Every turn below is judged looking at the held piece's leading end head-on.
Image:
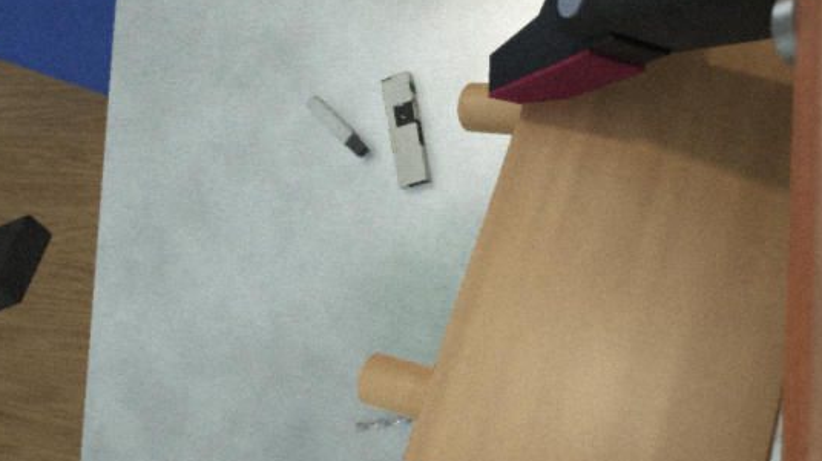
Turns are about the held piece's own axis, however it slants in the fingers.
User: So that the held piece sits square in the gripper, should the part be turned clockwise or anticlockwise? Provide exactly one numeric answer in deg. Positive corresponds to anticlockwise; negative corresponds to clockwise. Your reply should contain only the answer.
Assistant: -19
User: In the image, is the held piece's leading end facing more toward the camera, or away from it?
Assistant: away
